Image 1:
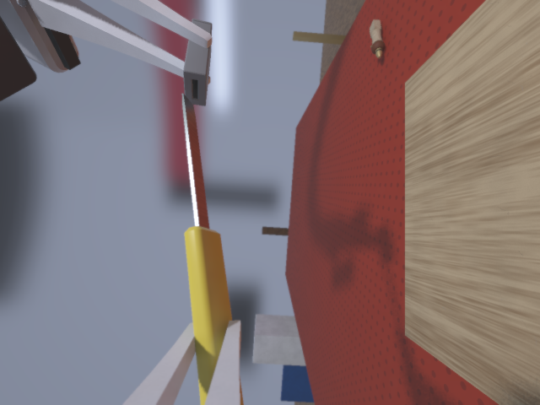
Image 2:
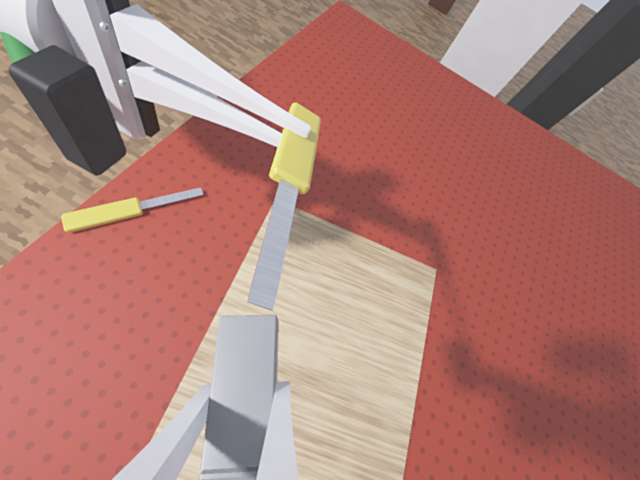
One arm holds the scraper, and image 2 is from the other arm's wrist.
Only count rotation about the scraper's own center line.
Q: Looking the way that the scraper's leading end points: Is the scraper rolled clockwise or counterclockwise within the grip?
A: counterclockwise
